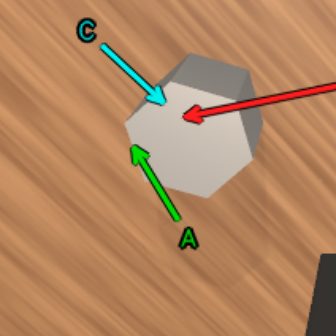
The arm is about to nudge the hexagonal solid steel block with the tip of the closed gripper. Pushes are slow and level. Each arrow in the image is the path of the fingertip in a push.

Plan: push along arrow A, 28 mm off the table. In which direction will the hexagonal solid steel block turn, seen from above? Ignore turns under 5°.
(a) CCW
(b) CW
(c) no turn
b
